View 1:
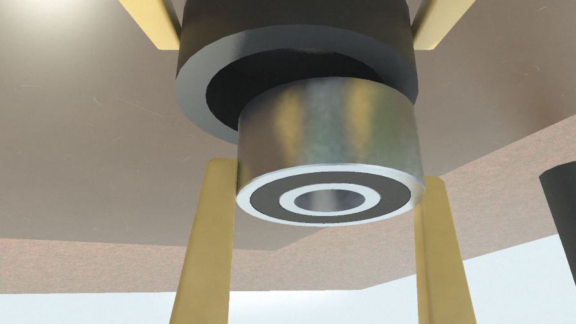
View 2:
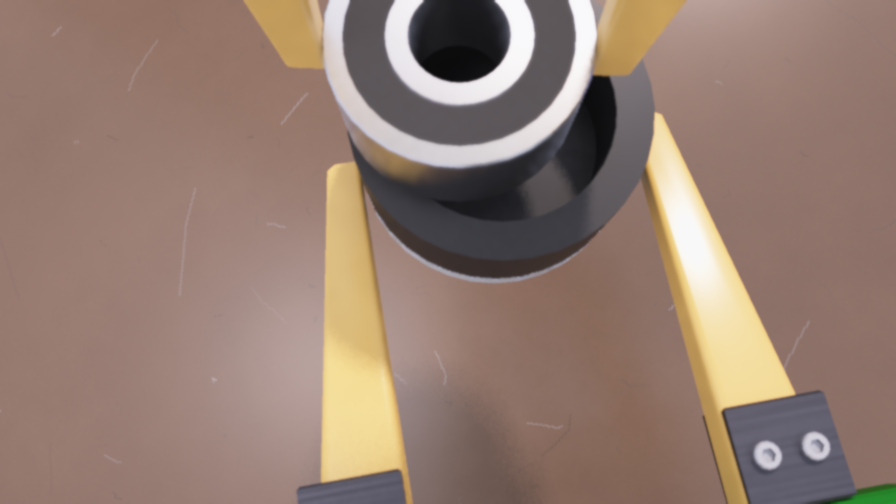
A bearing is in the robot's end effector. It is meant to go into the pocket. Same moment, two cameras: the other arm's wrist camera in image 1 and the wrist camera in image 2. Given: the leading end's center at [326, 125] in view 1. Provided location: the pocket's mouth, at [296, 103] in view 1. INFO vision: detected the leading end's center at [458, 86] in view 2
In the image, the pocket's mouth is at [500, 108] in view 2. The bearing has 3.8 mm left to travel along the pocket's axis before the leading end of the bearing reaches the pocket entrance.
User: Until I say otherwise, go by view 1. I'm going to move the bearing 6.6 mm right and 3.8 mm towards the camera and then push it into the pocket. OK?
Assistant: Not yet. That move goes the wrong way. Move the bearing 6.6 mm left and 3.8 mm towards the camera. Then push it straight in.
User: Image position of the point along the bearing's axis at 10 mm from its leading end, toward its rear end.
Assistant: [327, 166]
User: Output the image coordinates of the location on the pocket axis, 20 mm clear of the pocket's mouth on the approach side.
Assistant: [296, 187]
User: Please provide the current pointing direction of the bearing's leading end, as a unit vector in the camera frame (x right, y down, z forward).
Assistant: [-0.01, -0.91, 0.40]
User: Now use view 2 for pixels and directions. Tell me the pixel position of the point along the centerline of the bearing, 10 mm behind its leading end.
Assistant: [458, 59]
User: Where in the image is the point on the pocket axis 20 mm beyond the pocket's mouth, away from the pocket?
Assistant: [510, 54]
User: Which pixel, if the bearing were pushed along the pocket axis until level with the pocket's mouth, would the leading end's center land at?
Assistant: [458, 96]
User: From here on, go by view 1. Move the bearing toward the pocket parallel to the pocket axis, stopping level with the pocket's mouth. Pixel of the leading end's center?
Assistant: [325, 111]
